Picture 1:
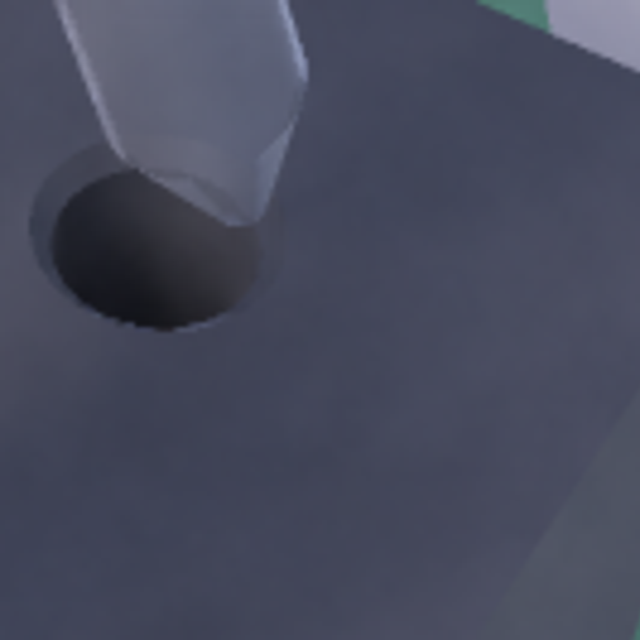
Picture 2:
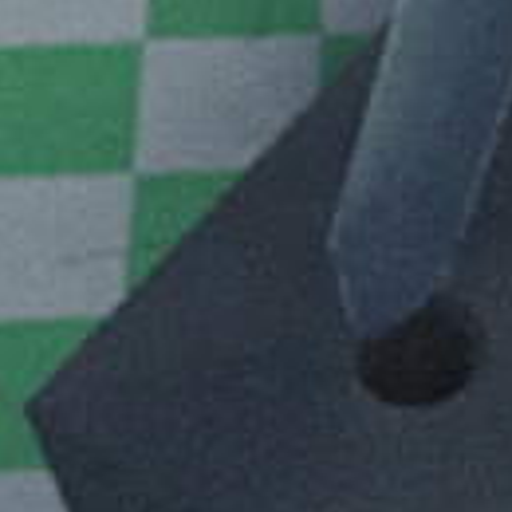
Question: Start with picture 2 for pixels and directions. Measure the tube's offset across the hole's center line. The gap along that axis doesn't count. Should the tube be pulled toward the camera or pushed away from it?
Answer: pulled

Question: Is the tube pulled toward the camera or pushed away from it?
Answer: pushed

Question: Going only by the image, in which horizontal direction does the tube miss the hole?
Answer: Leftward

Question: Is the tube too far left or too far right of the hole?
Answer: left

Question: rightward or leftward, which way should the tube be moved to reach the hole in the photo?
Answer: rightward

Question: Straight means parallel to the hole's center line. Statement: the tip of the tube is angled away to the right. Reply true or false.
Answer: false

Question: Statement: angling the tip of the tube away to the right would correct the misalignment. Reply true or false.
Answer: true
